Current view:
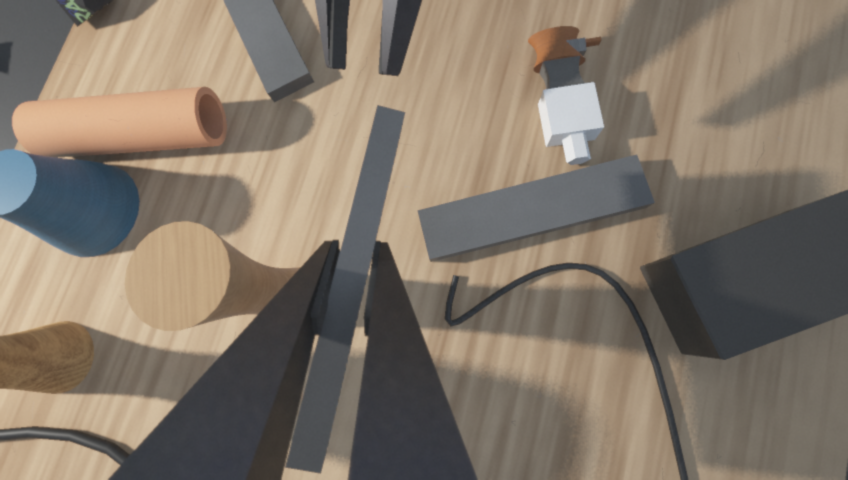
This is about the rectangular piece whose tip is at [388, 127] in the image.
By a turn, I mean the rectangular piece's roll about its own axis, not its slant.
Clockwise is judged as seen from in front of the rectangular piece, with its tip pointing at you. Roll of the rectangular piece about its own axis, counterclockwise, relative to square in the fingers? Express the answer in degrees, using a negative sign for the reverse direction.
6
